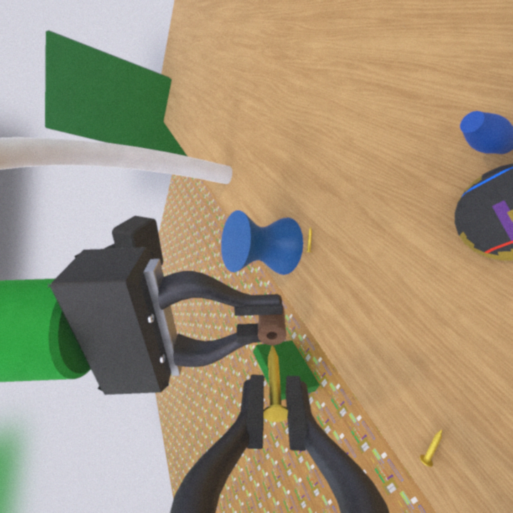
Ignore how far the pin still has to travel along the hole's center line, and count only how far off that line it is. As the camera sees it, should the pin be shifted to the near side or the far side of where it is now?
the far side

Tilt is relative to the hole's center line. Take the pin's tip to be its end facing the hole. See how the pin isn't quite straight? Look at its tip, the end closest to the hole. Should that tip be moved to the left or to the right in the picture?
Right
